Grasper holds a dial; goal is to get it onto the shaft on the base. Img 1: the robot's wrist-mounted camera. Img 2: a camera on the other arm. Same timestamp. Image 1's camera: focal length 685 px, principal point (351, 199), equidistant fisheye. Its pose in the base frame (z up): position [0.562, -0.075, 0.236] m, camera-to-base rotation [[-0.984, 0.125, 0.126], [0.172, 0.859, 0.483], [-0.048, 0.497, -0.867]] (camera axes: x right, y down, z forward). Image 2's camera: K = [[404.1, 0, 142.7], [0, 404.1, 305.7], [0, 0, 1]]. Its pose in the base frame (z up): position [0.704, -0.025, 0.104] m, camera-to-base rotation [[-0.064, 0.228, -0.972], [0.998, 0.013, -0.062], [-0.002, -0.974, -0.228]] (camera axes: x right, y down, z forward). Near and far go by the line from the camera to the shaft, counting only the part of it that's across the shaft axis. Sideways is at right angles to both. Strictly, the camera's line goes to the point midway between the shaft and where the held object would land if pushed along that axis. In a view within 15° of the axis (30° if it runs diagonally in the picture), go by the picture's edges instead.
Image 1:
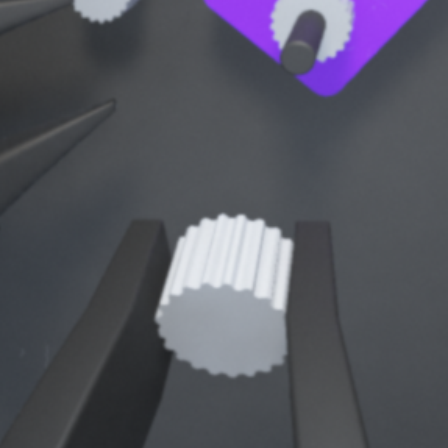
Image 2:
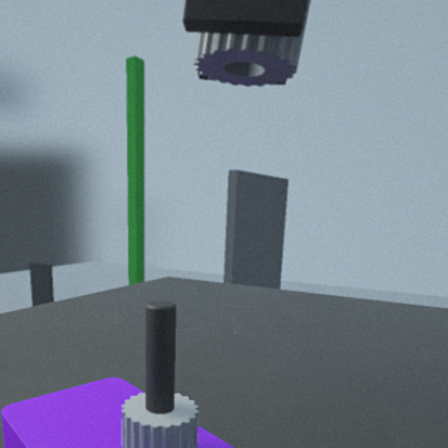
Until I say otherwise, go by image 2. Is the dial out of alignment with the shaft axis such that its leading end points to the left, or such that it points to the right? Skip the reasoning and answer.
left
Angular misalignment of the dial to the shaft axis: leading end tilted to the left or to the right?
left
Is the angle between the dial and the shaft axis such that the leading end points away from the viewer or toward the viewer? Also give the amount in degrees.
toward, 1 degree
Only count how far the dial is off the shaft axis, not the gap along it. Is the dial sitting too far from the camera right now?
No
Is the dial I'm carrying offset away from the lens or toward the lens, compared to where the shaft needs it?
It's offset toward the lens.
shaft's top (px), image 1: (297, 59)
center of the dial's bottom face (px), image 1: (238, 264)
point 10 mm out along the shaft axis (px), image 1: (292, 72)
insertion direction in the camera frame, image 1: [0.05, -0.50, 0.87]
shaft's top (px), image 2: (160, 303)
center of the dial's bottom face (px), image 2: (243, 69)
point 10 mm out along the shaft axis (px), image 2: (161, 268)
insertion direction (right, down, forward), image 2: [0.00, 0.97, 0.23]
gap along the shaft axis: 57.5 mm
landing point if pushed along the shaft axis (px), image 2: (231, 311)
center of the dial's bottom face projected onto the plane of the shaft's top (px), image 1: (281, 134)
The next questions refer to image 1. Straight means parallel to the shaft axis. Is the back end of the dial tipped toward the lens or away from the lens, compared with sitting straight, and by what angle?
Away from the lens, 6°
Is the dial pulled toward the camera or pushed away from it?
pushed
